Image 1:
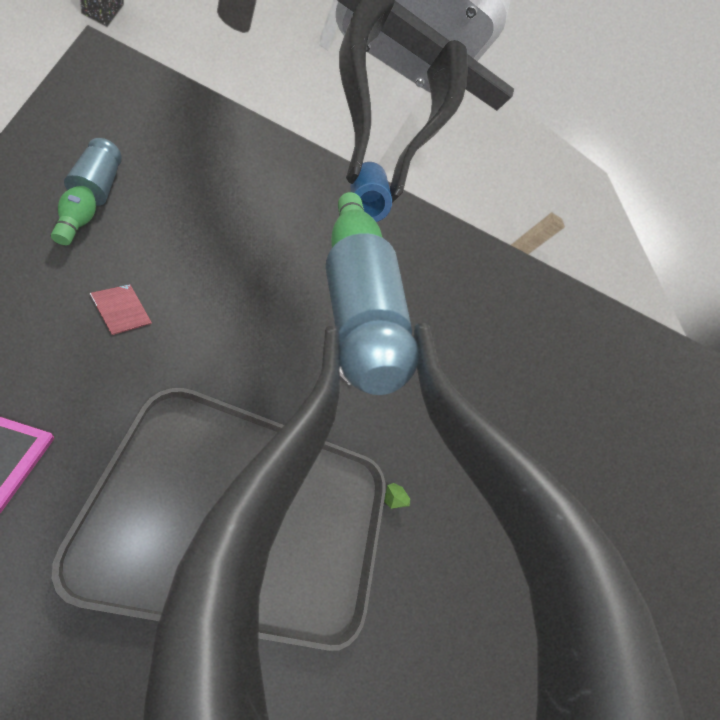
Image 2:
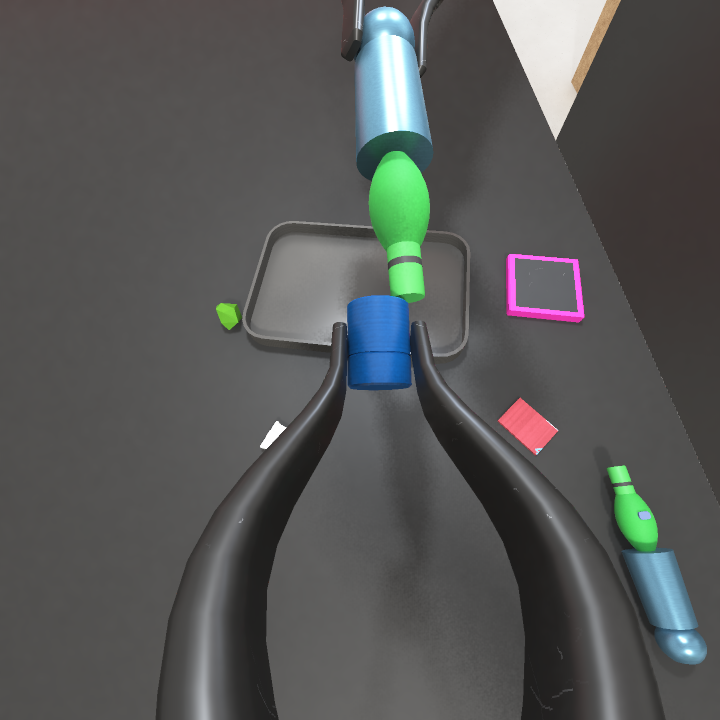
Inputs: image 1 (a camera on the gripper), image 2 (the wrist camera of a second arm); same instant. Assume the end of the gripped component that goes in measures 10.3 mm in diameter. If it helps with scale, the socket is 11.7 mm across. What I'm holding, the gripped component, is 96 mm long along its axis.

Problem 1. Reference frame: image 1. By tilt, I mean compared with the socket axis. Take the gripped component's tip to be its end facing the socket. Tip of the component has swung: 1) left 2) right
1
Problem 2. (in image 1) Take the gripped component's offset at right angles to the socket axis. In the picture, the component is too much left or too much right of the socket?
Too much left
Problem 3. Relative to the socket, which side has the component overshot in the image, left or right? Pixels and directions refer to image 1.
Left
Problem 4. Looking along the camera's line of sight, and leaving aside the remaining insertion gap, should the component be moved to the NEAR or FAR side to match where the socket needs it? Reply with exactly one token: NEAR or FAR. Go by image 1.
FAR
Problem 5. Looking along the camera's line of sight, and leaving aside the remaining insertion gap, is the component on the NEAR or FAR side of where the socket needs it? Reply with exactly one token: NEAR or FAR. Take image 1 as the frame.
NEAR
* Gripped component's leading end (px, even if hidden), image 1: [349, 204]
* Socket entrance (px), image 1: [371, 204]
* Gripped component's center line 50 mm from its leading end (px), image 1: [362, 273]
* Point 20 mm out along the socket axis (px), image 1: [374, 227]
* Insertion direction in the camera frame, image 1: [-0.05, -0.74, 0.67]
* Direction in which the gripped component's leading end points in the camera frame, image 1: [-0.11, -0.74, 0.66]
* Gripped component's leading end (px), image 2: [408, 298]
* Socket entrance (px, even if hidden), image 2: [377, 305]
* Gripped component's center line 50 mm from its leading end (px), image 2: [393, 148]
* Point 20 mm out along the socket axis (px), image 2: [376, 241]
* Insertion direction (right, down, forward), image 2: [0.02, 0.98, -0.18]
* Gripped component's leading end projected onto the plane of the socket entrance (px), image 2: [408, 307]
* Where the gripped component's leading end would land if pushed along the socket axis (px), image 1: [349, 200]
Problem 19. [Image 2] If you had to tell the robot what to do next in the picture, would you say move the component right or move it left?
I'd say move it left.
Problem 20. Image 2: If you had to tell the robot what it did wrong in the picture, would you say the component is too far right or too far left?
I'd say it's too far right.
